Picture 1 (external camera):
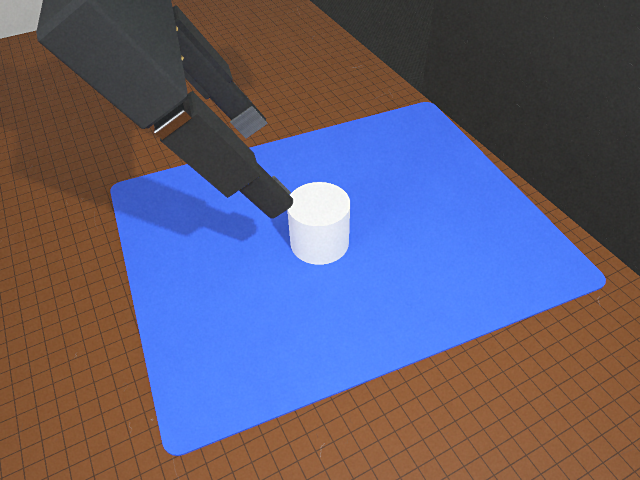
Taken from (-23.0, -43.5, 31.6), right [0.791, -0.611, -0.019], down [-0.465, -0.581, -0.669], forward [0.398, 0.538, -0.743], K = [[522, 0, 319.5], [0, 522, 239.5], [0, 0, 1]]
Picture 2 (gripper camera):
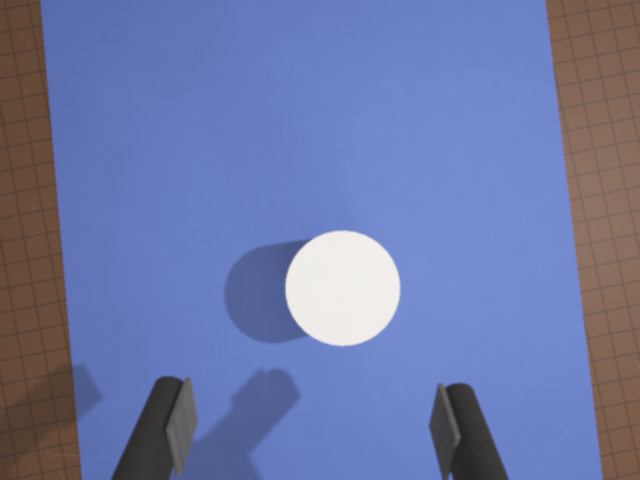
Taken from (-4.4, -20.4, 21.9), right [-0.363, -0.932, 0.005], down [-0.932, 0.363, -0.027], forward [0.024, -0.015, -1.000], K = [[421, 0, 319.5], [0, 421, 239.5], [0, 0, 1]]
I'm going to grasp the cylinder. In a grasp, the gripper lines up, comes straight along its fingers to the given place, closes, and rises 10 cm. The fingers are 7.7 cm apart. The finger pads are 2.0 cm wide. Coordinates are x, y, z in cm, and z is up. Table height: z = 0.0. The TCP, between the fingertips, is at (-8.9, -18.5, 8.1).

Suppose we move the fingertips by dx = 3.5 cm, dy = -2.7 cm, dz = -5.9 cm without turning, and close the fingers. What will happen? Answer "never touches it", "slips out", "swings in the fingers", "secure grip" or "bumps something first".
secure grip
